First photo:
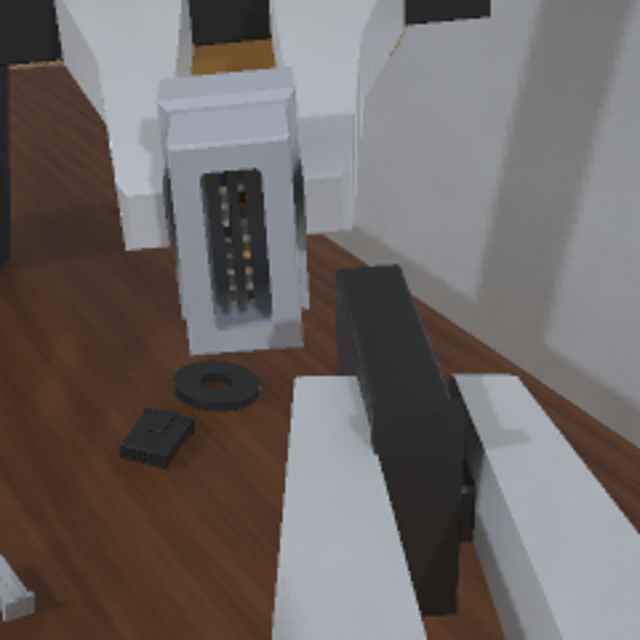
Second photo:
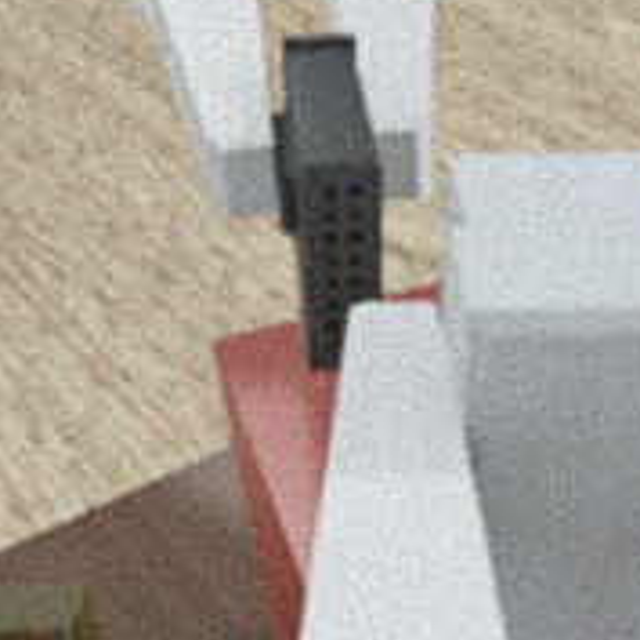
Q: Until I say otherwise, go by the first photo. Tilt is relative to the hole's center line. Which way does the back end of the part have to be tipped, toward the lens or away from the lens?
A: Toward the lens
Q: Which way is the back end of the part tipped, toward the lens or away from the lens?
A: Away from the lens
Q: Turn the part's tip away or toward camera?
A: away
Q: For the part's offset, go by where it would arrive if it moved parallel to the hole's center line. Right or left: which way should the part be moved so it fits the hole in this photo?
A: left
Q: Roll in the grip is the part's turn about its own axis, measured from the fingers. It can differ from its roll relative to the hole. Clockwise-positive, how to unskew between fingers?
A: +4°
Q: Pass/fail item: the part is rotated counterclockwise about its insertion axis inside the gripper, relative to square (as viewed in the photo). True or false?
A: True
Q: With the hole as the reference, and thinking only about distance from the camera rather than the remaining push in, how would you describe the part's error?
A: Further from the camera than the target
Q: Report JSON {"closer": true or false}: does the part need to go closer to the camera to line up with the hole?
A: {"closer": true}
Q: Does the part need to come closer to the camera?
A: Yes.
